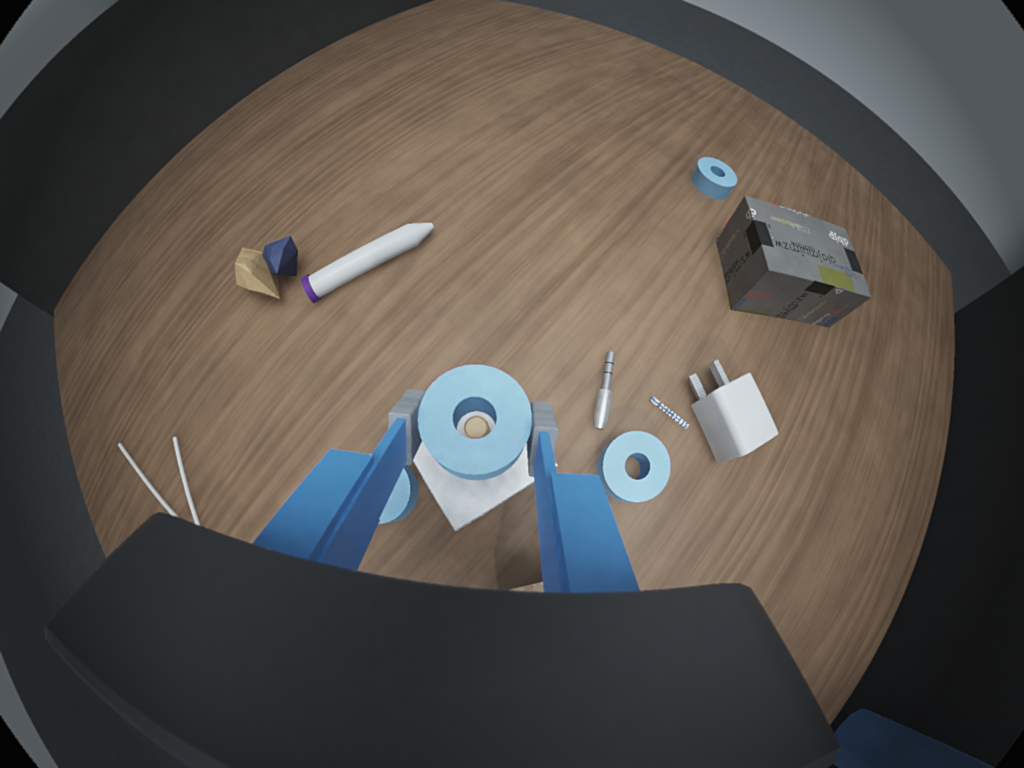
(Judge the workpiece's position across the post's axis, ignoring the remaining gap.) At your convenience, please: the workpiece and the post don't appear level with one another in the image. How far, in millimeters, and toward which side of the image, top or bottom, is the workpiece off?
Toward the bottom, 2 mm
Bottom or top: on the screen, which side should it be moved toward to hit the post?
top
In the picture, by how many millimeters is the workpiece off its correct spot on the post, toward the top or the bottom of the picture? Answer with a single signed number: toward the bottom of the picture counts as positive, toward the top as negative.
+2 mm
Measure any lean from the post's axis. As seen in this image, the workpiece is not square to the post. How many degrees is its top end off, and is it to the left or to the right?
4 degrees, to the right
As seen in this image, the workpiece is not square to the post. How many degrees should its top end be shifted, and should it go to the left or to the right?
4 degrees, to the left
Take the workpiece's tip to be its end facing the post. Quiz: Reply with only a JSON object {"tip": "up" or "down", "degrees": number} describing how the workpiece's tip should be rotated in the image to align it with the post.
{"tip": "up", "degrees": 3}
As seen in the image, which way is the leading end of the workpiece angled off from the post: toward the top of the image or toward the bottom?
bottom
